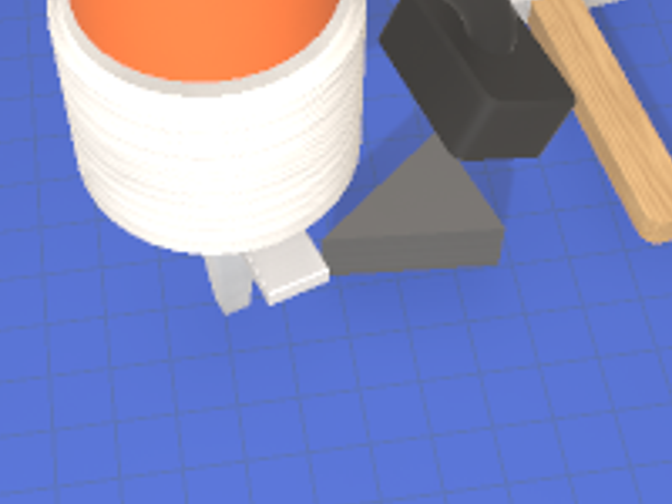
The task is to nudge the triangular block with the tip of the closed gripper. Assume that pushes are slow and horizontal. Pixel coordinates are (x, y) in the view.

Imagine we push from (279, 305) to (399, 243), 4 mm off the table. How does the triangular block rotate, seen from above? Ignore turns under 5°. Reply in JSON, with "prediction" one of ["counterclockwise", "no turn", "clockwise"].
{"prediction": "clockwise"}
